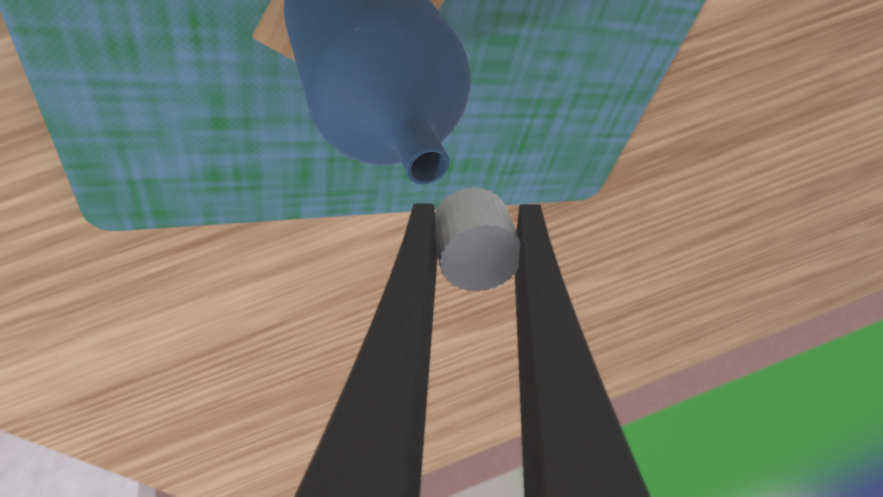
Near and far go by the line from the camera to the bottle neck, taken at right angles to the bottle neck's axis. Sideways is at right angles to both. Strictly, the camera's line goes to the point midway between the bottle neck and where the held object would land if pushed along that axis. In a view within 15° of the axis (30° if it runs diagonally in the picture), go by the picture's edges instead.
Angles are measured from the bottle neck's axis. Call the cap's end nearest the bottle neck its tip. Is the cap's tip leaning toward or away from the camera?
It's leaning away from the camera.

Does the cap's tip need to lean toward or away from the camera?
It needs to lean toward the camera.

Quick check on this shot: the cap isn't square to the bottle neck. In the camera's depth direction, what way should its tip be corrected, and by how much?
Toward the camera, 14°

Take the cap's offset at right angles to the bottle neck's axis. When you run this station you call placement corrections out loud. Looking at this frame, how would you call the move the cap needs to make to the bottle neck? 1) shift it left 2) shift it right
1

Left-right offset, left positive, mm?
-3 mm

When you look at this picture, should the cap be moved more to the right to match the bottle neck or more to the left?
left

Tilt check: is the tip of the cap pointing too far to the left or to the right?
right

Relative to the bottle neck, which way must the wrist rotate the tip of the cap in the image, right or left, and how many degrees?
Left, 6 degrees

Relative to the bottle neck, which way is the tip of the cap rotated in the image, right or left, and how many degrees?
Right, 6 degrees
